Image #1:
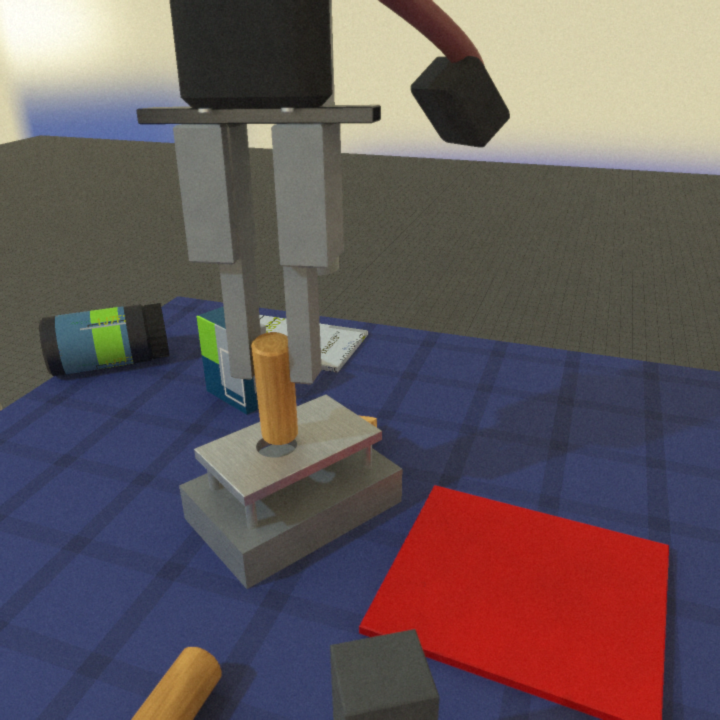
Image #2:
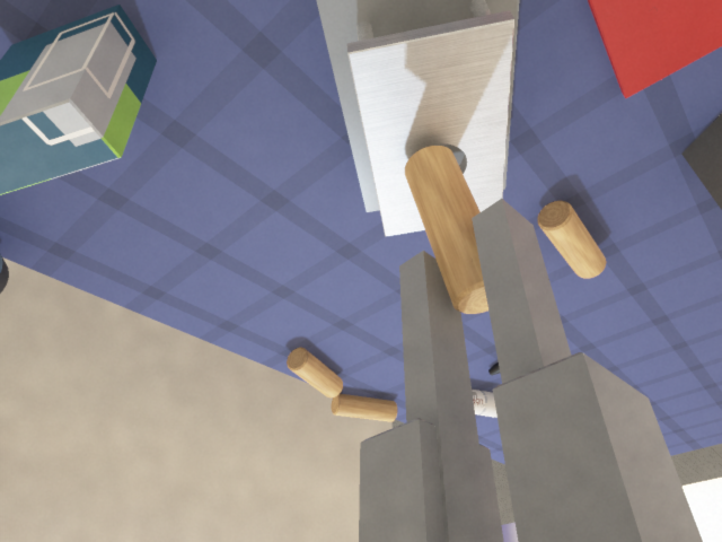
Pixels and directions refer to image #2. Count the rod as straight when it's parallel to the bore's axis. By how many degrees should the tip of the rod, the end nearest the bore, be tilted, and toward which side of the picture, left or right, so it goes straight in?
7° to the right

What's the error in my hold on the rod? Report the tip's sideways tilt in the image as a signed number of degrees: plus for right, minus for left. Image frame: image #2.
-7°

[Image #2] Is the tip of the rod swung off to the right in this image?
No.

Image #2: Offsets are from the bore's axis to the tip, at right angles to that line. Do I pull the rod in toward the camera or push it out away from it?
Push it out away from the camera, 5 mm.

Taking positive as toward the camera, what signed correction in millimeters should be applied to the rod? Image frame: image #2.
-5 mm

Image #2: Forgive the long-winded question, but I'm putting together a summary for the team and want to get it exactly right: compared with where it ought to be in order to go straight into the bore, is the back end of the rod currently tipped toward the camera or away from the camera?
Away

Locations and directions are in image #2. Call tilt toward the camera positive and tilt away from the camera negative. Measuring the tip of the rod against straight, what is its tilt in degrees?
+6°

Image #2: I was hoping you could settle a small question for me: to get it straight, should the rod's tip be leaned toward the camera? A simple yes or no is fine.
No

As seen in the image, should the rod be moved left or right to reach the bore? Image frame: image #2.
Right

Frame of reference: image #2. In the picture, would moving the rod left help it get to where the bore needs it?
No
